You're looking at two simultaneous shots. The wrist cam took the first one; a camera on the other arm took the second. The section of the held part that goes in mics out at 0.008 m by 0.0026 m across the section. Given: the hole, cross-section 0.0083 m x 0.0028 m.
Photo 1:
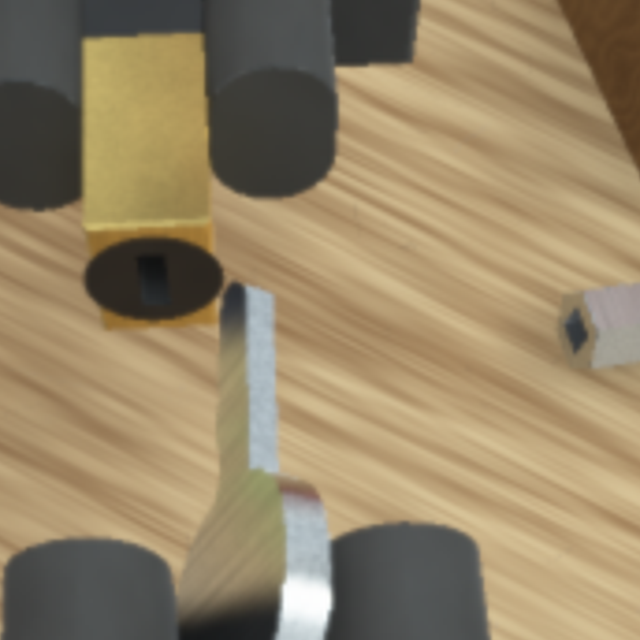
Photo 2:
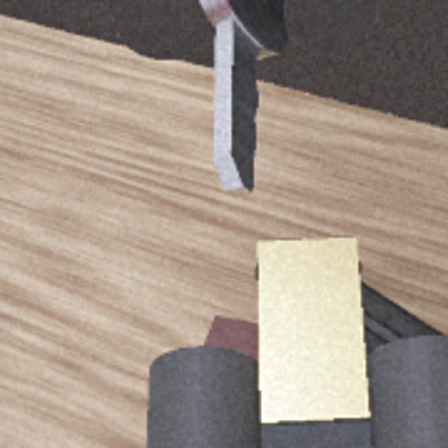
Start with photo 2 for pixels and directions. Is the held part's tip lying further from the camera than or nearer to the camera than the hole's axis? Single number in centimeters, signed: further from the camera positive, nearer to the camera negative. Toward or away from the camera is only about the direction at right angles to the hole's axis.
-0.7
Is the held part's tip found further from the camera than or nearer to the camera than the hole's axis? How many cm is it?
Nearer, 0.7 cm
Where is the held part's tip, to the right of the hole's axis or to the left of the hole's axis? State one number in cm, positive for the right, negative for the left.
-0.9
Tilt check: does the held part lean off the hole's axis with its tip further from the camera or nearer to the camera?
Further
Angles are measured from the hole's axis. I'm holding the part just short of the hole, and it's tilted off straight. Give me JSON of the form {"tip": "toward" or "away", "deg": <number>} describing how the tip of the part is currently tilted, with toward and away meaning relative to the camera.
{"tip": "away", "deg": 7}
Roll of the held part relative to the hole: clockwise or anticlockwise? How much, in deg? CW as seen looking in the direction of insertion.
Clockwise, 27°
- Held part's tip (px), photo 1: (239, 292)
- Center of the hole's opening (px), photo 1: (153, 280)
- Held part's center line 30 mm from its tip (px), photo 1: (243, 574)
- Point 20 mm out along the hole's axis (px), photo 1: (157, 457)
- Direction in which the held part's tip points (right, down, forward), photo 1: [0.00, -0.85, 0.53]
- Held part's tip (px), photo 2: (239, 192)
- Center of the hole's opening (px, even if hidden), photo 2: (308, 272)
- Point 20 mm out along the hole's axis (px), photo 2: (302, 147)
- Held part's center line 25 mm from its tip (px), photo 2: (241, 26)
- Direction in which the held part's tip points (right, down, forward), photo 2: [0.01, 0.95, -0.32]
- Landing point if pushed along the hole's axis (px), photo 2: (239, 243)
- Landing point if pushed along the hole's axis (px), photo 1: (235, 226)
